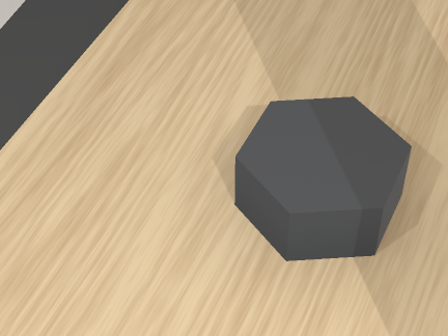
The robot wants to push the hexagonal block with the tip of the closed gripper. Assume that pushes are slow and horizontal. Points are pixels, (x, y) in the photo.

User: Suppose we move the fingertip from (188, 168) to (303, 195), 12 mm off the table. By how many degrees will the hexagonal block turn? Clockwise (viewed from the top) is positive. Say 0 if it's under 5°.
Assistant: -26
